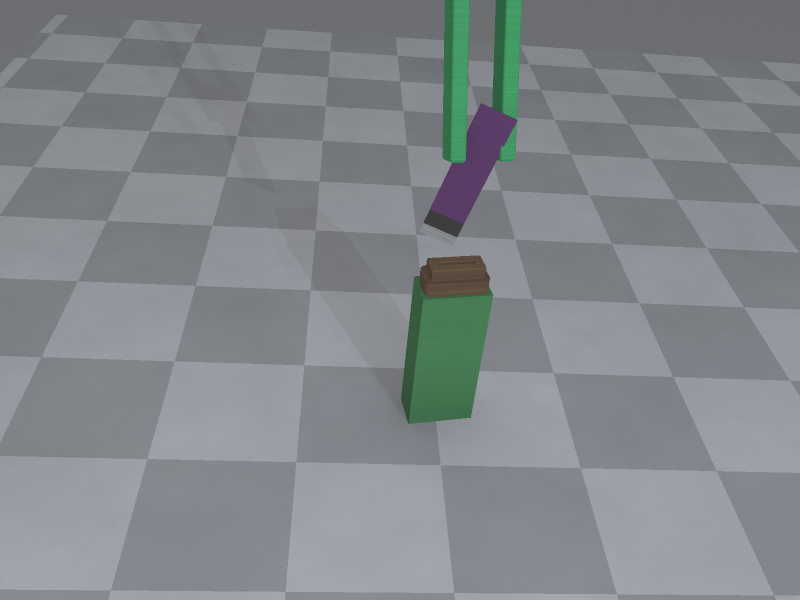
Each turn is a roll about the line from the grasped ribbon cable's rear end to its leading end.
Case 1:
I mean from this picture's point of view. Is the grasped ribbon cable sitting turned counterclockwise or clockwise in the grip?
Clockwise
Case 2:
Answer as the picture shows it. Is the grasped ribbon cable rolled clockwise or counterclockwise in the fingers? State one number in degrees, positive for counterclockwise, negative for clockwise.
-23
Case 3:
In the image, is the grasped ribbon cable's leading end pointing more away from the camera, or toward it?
Away
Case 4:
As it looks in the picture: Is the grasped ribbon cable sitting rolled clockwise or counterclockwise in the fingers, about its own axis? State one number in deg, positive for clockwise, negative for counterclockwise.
23
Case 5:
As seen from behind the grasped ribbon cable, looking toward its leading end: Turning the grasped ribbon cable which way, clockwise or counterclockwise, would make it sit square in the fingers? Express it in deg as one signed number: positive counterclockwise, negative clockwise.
23
